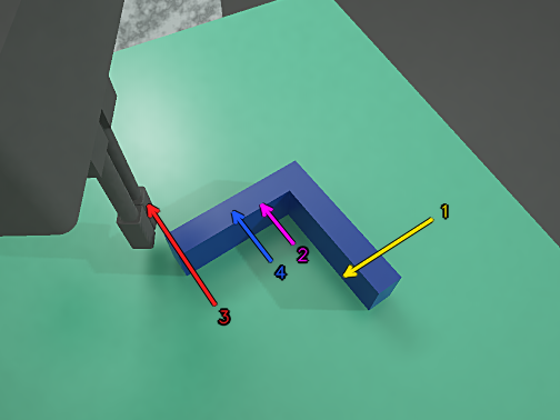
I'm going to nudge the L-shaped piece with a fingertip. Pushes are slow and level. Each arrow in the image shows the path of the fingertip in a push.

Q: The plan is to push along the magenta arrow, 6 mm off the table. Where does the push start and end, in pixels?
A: From (293, 243) to (262, 205)

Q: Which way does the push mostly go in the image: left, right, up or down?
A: up

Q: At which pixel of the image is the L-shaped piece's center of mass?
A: (286, 229)

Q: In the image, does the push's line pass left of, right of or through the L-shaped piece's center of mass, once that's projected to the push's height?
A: Through it

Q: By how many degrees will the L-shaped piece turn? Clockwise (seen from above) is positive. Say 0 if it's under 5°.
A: 0
